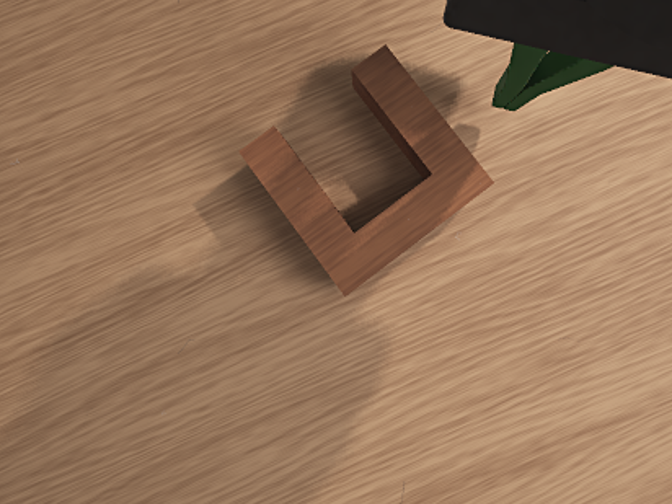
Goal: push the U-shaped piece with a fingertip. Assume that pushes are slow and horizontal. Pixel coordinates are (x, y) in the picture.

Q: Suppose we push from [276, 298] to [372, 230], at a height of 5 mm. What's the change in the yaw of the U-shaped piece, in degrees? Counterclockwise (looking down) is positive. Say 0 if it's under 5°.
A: 17
